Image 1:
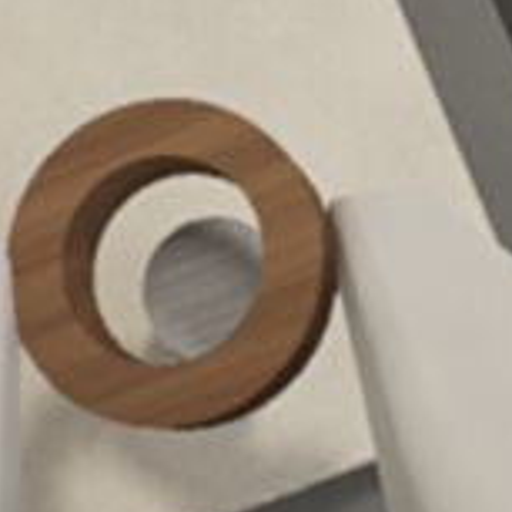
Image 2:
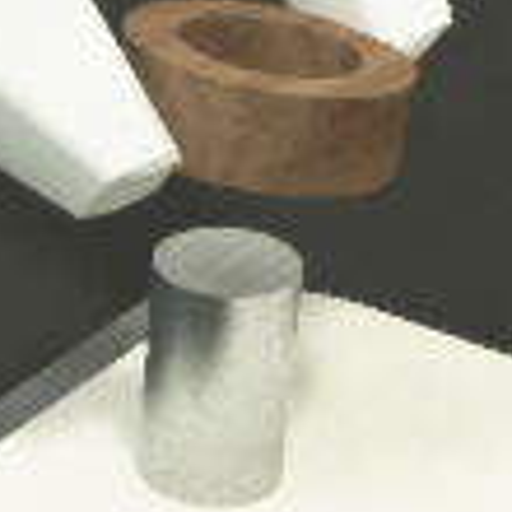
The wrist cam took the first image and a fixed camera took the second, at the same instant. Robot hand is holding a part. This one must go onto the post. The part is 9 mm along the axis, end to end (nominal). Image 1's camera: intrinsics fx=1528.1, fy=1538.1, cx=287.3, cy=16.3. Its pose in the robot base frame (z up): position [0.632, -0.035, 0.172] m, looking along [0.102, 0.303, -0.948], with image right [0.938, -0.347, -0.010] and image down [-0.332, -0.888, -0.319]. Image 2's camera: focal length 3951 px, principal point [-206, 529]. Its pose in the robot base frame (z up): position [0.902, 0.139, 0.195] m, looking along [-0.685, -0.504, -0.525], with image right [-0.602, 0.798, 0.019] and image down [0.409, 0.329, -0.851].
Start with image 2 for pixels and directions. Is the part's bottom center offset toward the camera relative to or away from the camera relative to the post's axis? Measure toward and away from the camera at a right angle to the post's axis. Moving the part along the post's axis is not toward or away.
away
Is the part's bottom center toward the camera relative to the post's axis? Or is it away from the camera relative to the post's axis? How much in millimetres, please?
away, 1.3 mm
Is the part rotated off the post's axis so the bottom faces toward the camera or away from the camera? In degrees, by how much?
toward, 8°
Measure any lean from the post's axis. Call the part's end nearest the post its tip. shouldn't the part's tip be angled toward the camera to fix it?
no
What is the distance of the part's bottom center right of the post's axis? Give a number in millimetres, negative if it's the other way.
1.1
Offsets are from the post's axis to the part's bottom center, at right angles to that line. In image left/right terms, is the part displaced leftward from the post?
No
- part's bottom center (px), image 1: [188, 271]
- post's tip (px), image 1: [214, 288]
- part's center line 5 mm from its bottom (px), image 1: [173, 264]
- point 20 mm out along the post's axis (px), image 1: [200, 248]
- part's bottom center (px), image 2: [250, 146]
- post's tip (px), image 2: [228, 262]
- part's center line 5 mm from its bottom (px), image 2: [261, 91]
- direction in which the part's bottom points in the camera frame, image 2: [-0.14, 0.90, 0.41]
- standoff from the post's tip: 10.8 mm
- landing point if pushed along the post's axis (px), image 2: [240, 256]
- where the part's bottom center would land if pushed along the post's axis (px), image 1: [196, 291]
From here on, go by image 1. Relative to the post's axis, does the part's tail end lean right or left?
left
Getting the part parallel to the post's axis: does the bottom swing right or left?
left
